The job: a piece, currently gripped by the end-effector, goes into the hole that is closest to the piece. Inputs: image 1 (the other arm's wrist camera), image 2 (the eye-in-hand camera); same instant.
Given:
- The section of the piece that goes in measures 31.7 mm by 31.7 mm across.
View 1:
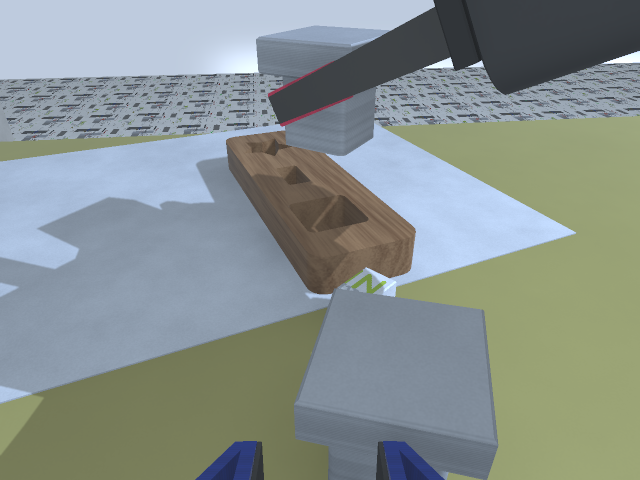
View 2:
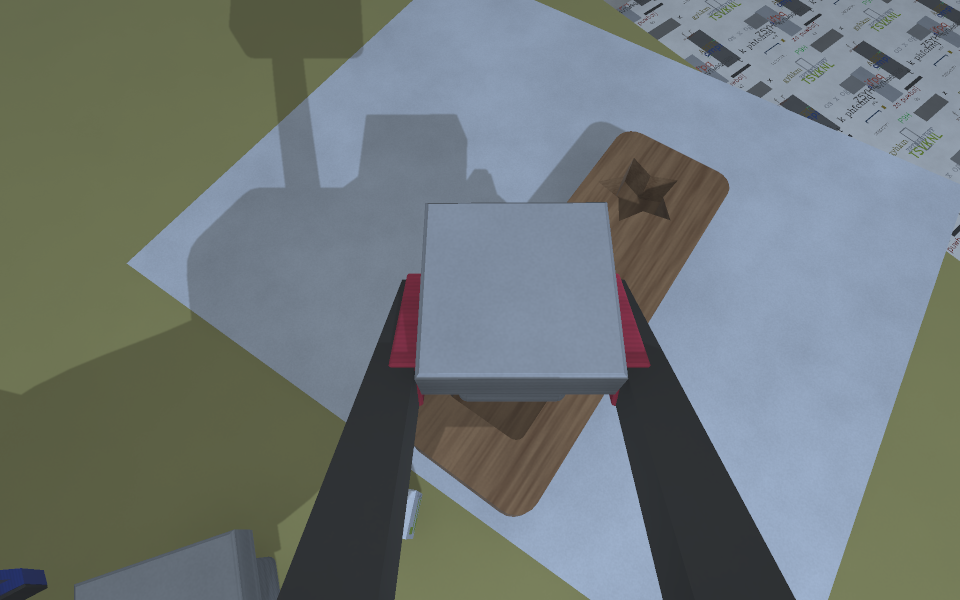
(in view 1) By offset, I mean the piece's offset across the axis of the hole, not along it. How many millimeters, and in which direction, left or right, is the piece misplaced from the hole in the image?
0.9 mm, right
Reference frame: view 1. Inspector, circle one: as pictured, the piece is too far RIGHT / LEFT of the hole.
Right
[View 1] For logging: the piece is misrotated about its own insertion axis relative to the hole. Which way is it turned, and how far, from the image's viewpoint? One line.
counterclockwise 35 degrees
